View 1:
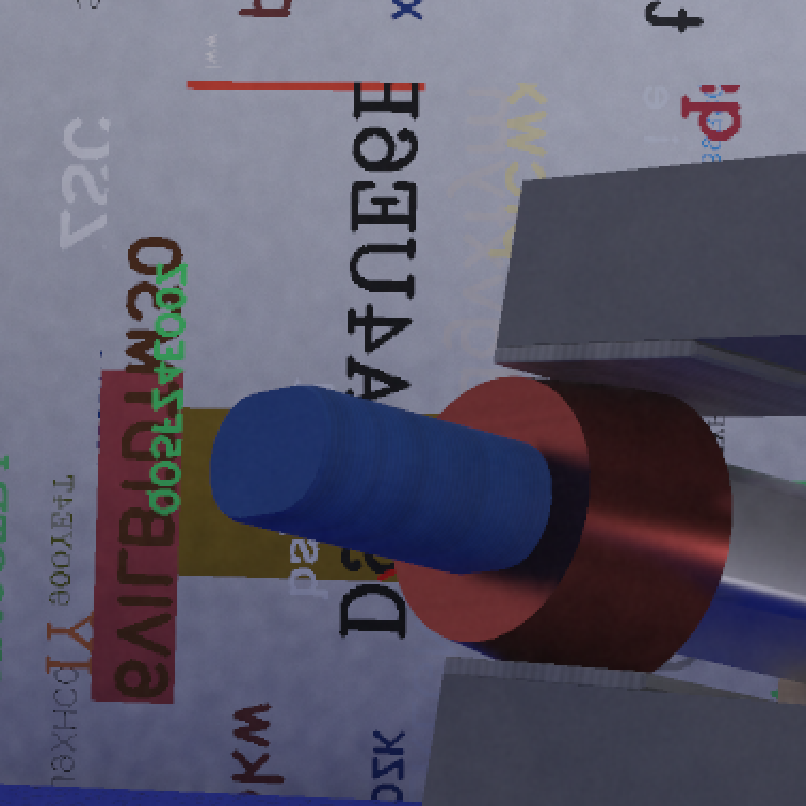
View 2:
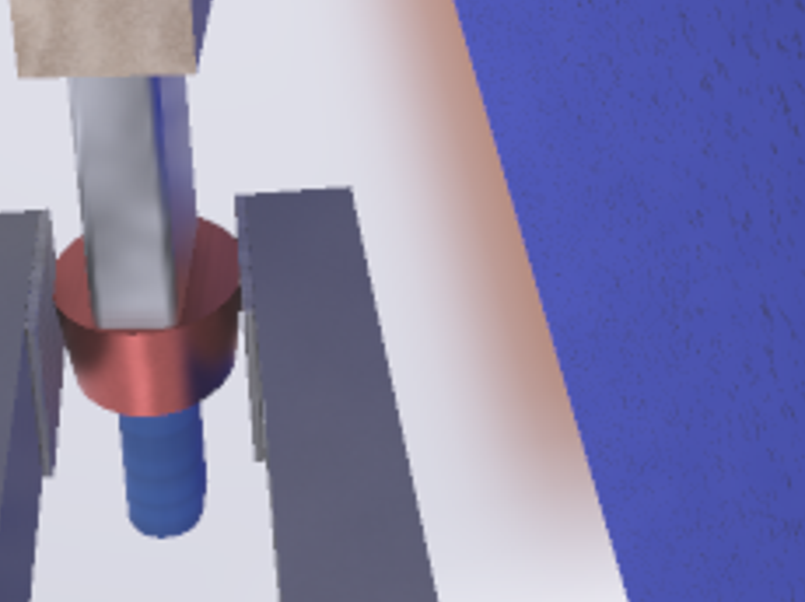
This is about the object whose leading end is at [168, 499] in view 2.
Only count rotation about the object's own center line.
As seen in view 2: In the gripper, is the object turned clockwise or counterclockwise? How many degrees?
Clockwise, 7°

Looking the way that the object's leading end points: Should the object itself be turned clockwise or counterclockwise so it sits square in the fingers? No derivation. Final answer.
Counterclockwise
